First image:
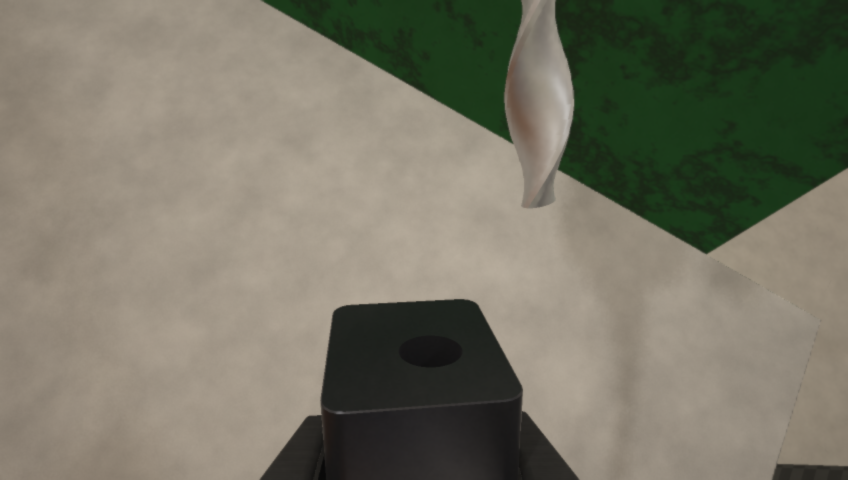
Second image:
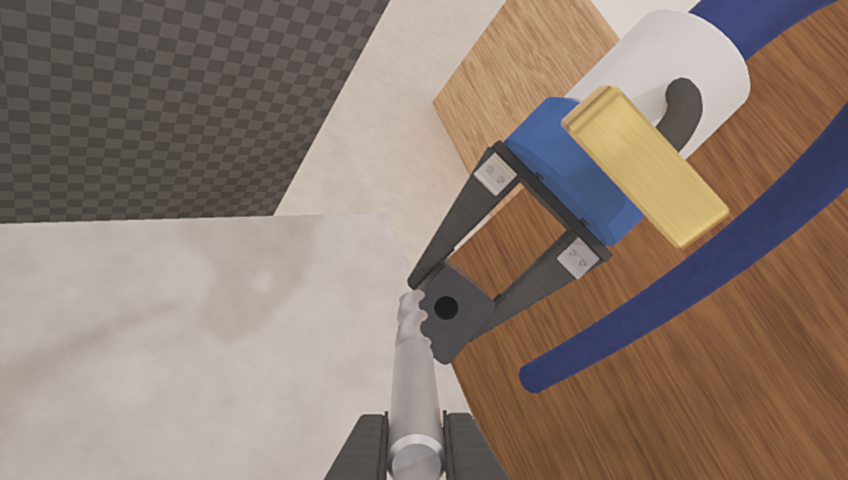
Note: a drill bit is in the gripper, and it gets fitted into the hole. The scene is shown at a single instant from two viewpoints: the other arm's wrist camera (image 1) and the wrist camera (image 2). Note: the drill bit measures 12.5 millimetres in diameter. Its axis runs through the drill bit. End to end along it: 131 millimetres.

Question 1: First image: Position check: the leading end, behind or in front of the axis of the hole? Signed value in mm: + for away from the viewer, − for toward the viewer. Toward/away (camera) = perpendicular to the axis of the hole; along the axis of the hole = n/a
7.2
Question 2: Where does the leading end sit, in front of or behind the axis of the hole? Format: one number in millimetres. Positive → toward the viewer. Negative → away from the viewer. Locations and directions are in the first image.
-7.2
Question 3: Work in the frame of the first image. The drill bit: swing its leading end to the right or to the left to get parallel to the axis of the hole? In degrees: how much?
left, 3.2°
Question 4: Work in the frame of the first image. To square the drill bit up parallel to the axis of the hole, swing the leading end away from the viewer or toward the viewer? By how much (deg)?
away, 1.5°
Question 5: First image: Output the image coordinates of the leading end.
(538, 202)
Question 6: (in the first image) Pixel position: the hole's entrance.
(430, 350)
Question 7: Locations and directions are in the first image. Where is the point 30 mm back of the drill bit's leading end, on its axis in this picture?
(538, 36)
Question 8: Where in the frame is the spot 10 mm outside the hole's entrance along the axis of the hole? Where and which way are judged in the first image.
(430, 304)
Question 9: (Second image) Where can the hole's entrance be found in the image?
(446, 308)
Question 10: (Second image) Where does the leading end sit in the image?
(411, 297)
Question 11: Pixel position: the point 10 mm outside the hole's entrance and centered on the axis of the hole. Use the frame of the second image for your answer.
(447, 312)
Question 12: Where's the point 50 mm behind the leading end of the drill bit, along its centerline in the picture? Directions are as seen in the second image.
(412, 333)
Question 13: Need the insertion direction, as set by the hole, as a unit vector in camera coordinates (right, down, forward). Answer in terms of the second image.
[-0.02, -0.09, 1.00]
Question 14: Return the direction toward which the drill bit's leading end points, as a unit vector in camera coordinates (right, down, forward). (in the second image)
[-0.03, -0.15, 0.99]
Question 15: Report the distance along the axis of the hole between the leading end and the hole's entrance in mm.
29.4 mm
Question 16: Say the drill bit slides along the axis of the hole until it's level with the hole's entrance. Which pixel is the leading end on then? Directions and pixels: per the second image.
(412, 285)
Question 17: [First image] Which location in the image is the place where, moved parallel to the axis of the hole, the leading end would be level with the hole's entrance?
(530, 339)
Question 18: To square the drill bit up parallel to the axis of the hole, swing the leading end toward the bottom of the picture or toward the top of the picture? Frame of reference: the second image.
down
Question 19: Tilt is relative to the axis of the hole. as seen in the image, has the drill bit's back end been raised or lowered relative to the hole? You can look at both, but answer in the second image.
it's been lowered.
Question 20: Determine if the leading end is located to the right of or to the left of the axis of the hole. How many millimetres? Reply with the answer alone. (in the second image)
left, 18.0 mm
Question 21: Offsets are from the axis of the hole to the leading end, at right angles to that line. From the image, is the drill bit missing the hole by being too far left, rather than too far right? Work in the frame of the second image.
Yes
